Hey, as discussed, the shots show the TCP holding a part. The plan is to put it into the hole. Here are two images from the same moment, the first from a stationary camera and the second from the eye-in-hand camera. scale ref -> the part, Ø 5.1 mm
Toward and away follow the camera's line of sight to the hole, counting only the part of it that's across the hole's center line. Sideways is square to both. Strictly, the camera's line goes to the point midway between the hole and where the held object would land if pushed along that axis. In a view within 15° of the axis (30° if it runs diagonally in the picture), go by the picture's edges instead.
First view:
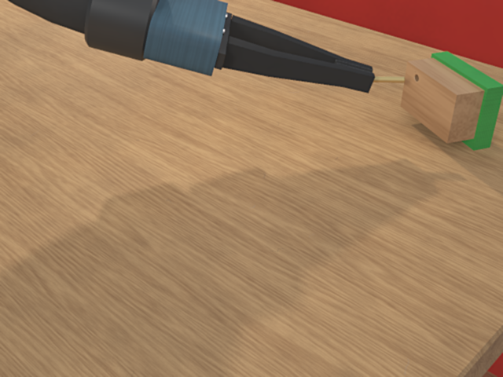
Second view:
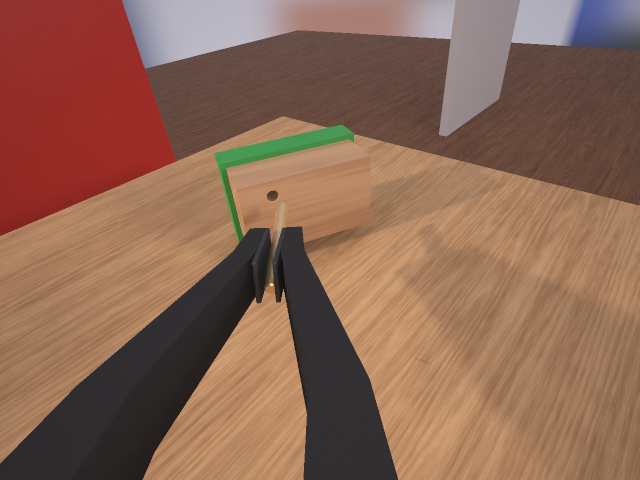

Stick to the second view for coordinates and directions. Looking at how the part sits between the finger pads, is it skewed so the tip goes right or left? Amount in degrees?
0.0°
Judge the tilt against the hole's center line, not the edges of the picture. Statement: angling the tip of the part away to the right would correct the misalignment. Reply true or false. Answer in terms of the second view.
false
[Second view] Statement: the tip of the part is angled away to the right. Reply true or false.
true
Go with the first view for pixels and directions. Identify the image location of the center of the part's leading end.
x=404, y=79
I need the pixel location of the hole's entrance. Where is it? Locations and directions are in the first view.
x=416, y=78
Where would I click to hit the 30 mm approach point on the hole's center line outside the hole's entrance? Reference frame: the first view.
x=385, y=82
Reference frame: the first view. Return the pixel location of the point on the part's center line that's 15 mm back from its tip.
x=386, y=79
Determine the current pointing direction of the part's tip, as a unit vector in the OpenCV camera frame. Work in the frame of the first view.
[1.00, 0.02, -0.02]
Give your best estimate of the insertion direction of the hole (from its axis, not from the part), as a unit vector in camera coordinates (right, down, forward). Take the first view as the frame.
[0.94, -0.17, 0.30]
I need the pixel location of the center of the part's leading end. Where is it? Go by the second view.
x=282, y=206
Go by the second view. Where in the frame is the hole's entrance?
x=272, y=196
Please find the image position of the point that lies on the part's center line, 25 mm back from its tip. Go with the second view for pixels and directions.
x=278, y=238
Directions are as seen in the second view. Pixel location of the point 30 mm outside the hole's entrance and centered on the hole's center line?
x=291, y=227
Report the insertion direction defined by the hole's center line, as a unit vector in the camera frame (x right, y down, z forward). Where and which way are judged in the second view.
[-0.37, -0.54, 0.75]
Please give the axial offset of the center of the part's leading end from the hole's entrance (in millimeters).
13
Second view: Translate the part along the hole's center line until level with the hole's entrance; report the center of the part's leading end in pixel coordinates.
x=275, y=194
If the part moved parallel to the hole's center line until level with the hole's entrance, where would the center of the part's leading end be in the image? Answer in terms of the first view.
x=417, y=77
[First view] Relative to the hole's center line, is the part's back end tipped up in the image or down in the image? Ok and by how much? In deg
9.1° up
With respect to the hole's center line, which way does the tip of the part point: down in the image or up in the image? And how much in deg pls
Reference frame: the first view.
9.1° down
